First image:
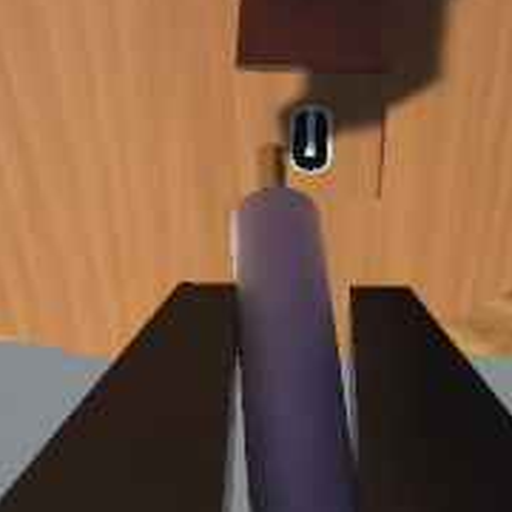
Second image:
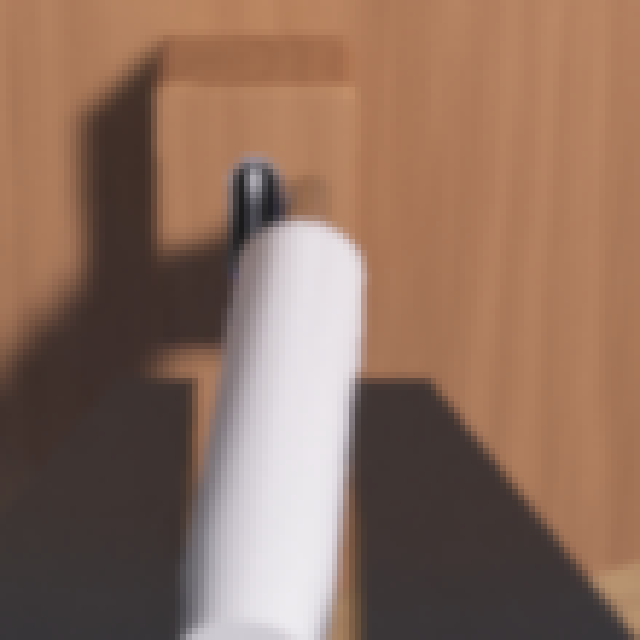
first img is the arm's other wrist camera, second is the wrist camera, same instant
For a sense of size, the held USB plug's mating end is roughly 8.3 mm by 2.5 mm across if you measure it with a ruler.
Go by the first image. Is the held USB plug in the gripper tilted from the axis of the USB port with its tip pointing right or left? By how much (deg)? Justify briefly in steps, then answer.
Tip at [270, 175]
30 mm back along its center line: [296, 444]
If it were straight, that would be at [258, 482]
The difference has a component of 36.9 px right
At about 13.14 px/mm, that's 36.9 / 13.14 = 2.8 mm
Its rear end leans asin(2.8 / 30) = 5° that way, so its tip points left
=> left, 5°

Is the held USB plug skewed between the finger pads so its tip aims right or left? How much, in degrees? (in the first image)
left, 5°

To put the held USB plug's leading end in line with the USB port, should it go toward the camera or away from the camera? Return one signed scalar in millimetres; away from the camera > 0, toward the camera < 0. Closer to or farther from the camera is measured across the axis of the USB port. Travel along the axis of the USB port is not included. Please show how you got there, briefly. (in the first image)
The first image: tip at [270, 175], USB port at [310, 140]
The second image: tip at [309, 225], USB port at [254, 222]
Let g be the gap along the axis, d the offset away from the first image's camera, and s the offset to the right in the first image
s ≈ -3.6 mm
In the first image it looks 3.3 mm out along the axis: 0.78 g + 0.63 d + 0.01 s = 3.3
In the second image it looks 0.2 mm out along the axis: 0.41 g - 0.91 d - 0.02 s = 0.2
Solving: g = 3.2 mm, d = 1.3 mm
=> -1.3

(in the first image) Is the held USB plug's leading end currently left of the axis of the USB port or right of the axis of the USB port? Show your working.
Tip at [270, 175], USB port at [310, 140]
Gap along the axis ≈ 3.2 mm
Pushed straight in, it lands at [271, 147]
Its miss has a component of 38.9 px left
Scale that way ≈ 10.83 px/mm
Offset = 38.9 / 10.83 = 3.6 mm
=> left

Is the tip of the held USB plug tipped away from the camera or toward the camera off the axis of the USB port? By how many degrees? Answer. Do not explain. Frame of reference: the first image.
away, 10°

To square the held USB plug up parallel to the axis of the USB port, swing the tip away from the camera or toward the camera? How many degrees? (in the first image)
toward, 10°
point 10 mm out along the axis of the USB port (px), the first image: [309, 228]
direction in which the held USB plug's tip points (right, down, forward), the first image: [-0.03, -0.59, 0.81]
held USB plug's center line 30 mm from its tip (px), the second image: [266, 536]
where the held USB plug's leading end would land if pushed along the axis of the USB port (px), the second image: [308, 205]

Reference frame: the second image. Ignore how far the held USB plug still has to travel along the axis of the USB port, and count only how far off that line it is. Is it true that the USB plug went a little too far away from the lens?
No

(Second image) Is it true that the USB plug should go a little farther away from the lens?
Yes

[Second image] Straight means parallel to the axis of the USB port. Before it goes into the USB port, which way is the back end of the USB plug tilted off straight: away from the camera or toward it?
The back end is tilted 10° away from the camera.

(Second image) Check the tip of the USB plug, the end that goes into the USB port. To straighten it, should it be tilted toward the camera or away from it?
Away from it
